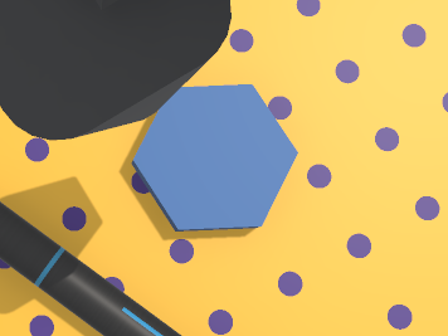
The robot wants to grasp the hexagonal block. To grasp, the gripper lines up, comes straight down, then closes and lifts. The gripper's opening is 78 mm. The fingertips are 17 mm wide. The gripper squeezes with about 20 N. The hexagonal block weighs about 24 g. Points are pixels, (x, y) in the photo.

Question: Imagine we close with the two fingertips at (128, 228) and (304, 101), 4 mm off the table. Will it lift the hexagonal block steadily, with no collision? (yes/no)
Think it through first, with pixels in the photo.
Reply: Way in: clear.
The fingers overlap it by 9 mm from their tips.
Width at the pads: 50 mm
Once gripped, the pads press on it head-on.
Weight: about 24 g
Center of mass: (213, 158), 2 mm horizontally from the middle of where it's gripped
The pads can hold that.
Answer: yes
